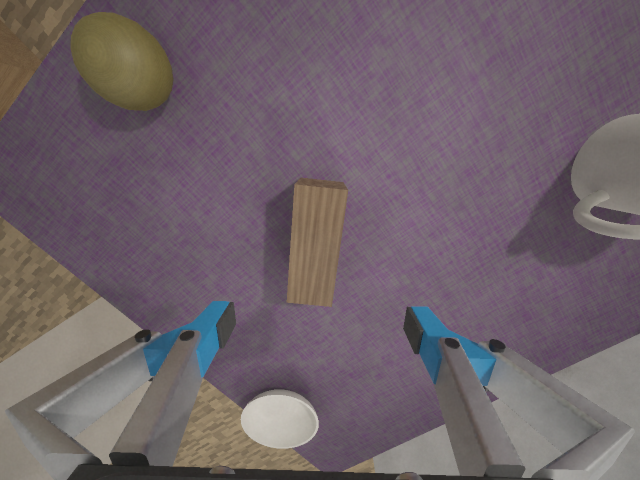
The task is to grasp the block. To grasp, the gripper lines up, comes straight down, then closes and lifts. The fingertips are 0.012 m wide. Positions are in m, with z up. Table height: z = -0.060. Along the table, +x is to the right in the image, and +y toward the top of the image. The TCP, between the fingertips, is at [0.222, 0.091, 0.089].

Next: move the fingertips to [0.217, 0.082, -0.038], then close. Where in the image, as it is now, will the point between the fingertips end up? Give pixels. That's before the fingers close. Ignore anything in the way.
[316, 238]

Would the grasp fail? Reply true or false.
false

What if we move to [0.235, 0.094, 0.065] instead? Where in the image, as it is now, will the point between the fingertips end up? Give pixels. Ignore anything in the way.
[345, 281]

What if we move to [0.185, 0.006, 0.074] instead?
[261, 413]

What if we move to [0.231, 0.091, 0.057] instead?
[336, 279]

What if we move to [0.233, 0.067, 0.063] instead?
[339, 321]
